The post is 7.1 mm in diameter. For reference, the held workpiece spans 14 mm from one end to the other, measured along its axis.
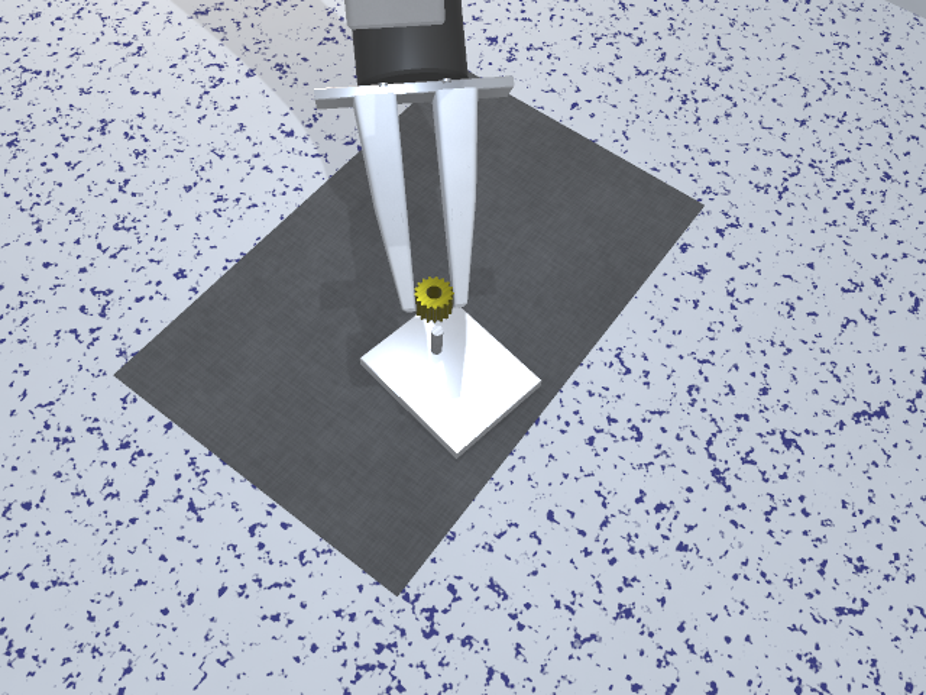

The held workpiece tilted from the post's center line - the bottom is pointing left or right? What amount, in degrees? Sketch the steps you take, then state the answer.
Bottom at [433, 307]
10 mm back along its center line: [433, 297]
If it were straight, that would be at [434, 297]
The difference has a component of 0.1 px left
At about 1.83 px/mm, that's 0.1 / 1.83 = 0.1 mm
Its tail end leans asin(0.1 / 10) = 1° that way, so its bottom points right
=> Right, 1°
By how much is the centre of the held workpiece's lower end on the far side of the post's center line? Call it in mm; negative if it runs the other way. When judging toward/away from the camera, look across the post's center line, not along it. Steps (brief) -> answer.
Bottom at [433, 307], post at [437, 330]
Gap along the axis ≈ 37.5 mm
Pushed straight on, it lands at [432, 341]
Its miss has a component of 11.1 px toward the camera
Scale that way ≈ 1.45 px/mm
Offset = 11.1 / 1.45 = 7.7 mm
=> -7.7
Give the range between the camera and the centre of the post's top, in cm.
53.7 cm
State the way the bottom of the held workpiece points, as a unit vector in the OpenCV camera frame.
[-0.05, 0.51, 0.86]
